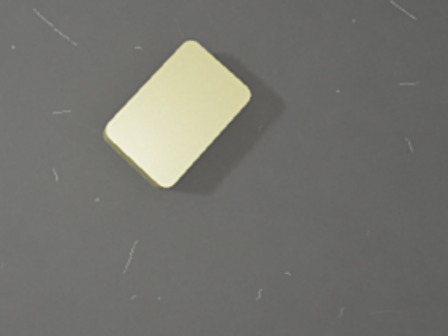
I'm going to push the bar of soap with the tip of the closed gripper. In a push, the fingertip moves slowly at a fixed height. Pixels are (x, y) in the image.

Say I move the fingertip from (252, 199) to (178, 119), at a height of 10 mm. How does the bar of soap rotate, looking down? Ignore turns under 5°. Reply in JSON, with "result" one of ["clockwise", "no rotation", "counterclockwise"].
{"result": "no rotation"}
